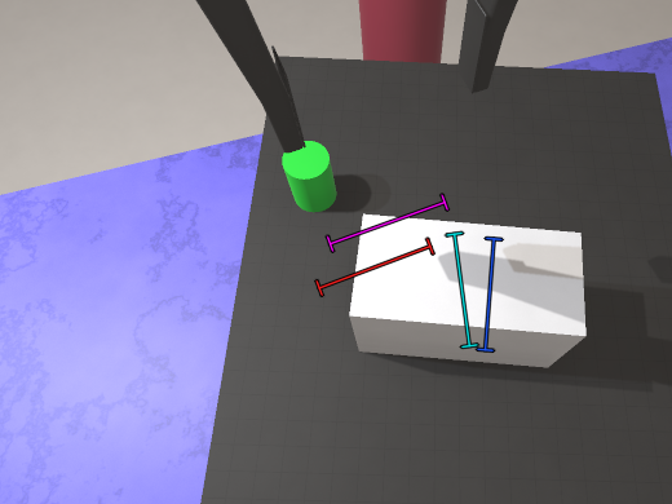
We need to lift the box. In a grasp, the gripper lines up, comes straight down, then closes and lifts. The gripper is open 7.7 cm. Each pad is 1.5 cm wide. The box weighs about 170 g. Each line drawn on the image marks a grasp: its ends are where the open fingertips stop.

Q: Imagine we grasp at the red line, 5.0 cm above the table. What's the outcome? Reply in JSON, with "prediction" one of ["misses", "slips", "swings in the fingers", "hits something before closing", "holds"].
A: {"prediction": "hits something before closing"}
